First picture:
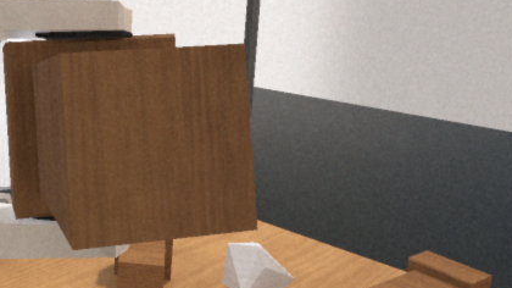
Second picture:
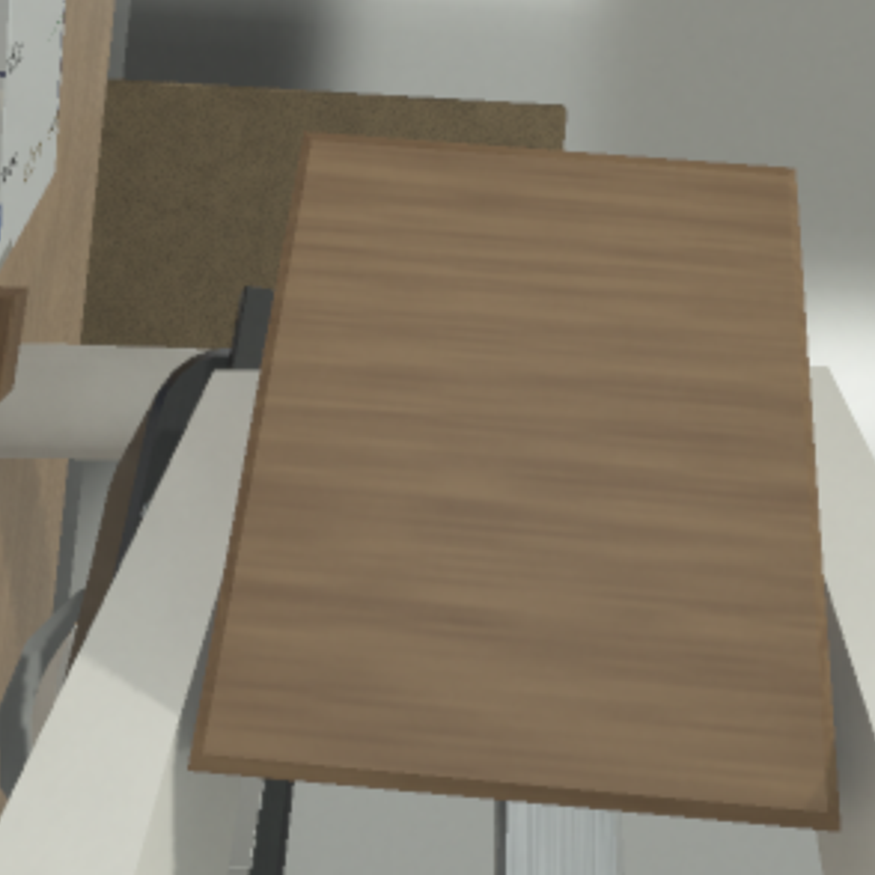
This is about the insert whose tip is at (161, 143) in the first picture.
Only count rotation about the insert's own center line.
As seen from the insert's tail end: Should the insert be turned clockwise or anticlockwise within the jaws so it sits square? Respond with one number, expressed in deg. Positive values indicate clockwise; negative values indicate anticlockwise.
-4
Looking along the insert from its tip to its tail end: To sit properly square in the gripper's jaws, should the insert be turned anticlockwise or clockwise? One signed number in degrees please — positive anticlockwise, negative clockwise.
-4
